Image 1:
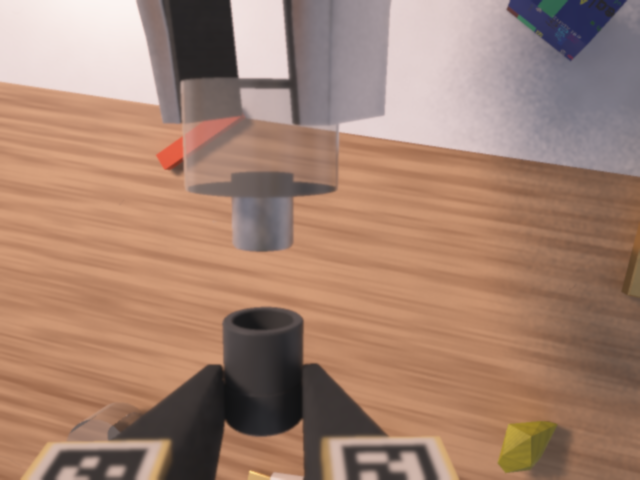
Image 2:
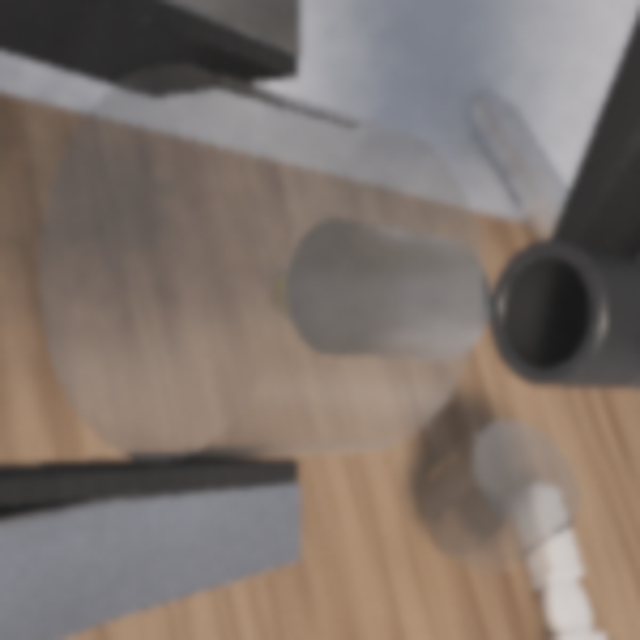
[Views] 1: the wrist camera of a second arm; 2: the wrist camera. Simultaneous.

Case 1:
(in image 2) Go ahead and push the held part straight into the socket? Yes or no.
Yes. It's lined up and straight, so slide it straight in.

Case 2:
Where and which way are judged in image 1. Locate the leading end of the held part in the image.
[263, 245]

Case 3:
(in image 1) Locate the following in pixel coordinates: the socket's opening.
[263, 318]

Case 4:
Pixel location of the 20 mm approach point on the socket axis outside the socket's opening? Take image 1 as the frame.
[262, 231]

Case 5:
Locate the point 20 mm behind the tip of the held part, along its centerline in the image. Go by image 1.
[262, 152]

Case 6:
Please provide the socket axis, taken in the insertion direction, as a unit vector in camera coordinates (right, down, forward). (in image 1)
[-0.01, 0.98, 0.20]

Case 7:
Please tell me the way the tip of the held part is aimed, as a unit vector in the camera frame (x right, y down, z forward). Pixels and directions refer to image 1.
[-0.01, 0.98, 0.20]

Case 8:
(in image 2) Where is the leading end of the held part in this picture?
[446, 300]

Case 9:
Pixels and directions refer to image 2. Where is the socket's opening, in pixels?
[543, 312]

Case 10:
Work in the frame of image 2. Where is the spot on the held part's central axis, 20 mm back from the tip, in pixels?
[294, 281]

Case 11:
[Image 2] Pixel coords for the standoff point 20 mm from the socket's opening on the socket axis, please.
[426, 298]

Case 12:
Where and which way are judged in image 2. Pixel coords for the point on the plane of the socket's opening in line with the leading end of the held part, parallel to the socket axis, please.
[542, 312]

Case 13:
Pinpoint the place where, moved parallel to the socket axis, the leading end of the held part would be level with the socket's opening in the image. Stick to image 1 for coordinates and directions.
[263, 318]
